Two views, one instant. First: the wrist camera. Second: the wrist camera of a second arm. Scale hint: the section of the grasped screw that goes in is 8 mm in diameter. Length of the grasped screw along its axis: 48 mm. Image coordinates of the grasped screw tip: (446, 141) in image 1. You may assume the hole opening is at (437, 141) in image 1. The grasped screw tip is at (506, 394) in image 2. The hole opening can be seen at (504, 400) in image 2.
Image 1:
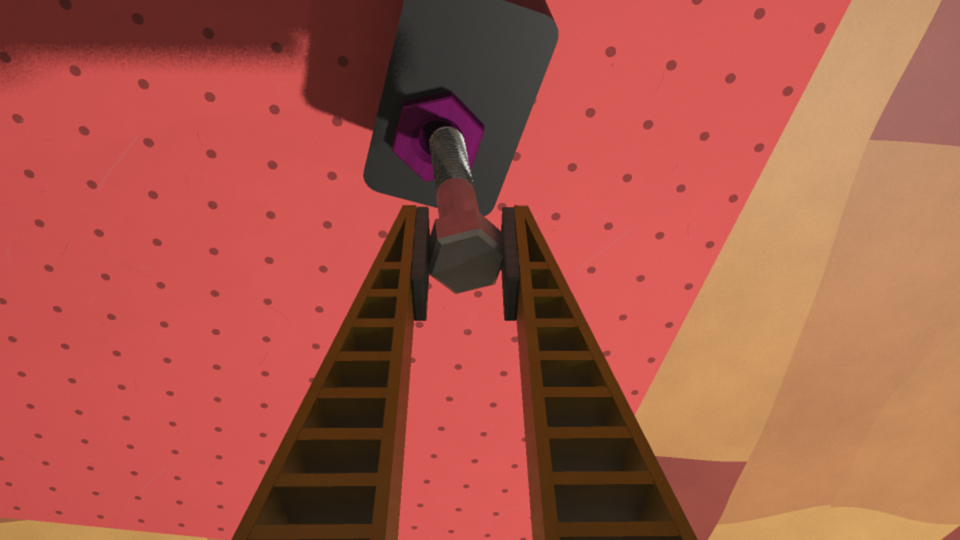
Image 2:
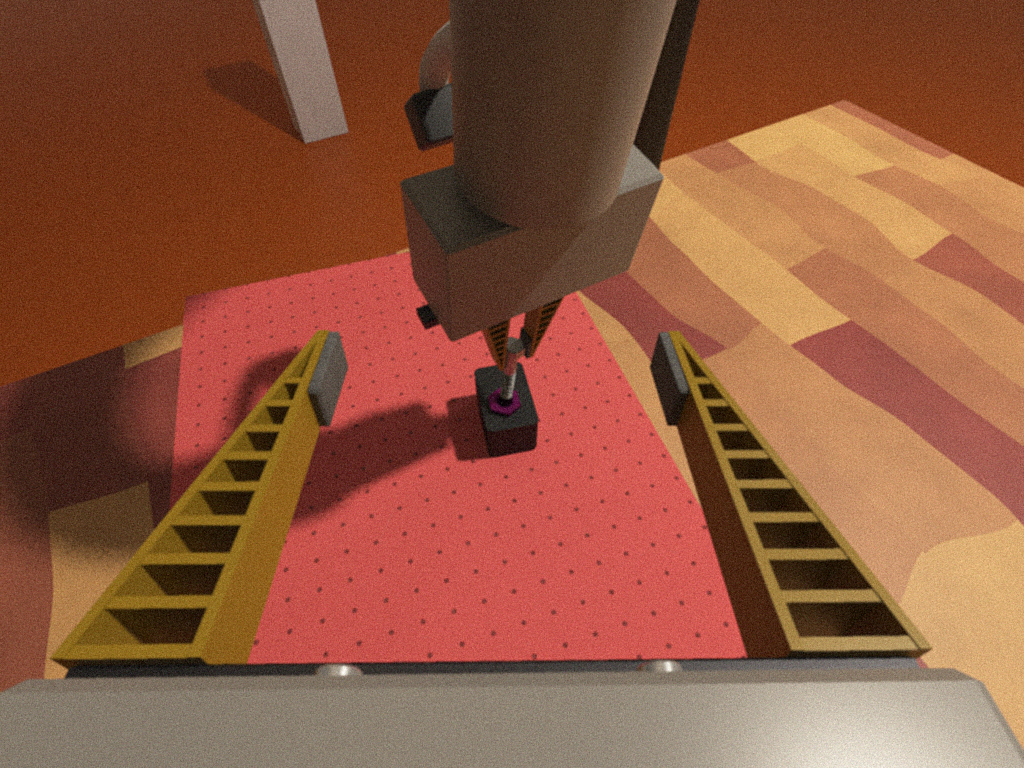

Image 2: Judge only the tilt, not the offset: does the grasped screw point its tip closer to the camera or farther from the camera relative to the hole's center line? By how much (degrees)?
1 degree closer
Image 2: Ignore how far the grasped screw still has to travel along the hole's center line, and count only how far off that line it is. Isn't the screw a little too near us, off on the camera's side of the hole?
No
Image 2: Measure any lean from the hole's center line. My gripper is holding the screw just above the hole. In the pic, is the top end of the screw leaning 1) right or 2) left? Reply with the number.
1
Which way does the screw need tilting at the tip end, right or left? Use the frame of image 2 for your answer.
Right
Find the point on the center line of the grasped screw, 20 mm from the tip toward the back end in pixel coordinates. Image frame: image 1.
(453, 184)
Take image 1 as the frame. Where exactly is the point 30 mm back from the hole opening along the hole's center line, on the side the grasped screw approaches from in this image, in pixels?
(432, 204)
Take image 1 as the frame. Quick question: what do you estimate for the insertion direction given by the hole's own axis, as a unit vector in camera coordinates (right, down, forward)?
[-0.02, -0.58, 0.81]
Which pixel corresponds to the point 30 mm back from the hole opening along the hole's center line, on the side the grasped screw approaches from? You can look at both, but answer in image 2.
(503, 371)
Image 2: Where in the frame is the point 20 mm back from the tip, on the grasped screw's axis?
(508, 374)
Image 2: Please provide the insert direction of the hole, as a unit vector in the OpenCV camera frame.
[0.00, 0.61, 0.79]
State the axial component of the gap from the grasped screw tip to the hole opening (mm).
3
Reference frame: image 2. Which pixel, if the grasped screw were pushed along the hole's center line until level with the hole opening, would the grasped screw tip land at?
(506, 397)
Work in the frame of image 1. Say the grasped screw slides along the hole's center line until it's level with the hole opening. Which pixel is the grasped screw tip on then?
(446, 136)
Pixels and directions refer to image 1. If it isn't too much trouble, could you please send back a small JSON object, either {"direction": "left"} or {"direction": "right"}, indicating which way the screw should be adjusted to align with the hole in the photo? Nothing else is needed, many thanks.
{"direction": "left"}
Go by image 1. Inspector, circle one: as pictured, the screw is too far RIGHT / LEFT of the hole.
Right
